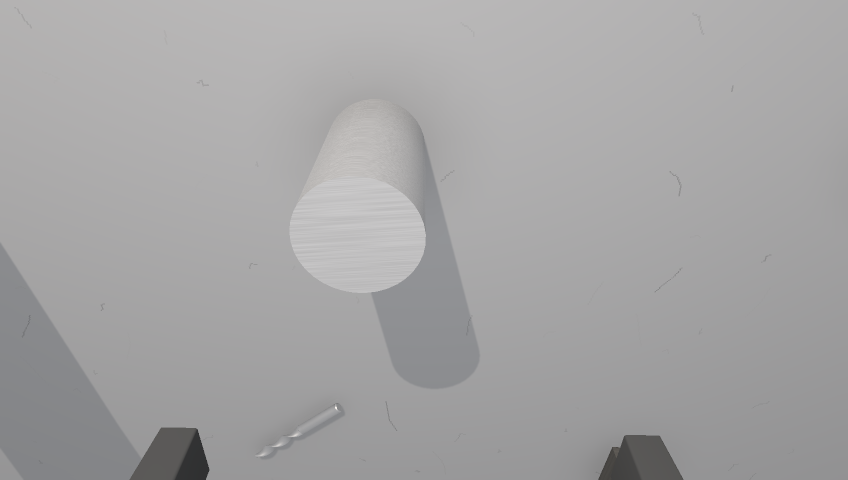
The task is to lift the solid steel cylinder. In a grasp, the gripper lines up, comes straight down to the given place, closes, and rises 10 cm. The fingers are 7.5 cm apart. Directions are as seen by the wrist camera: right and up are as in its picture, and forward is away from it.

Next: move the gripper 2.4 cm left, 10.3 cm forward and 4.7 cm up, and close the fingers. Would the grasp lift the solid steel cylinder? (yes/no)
yes
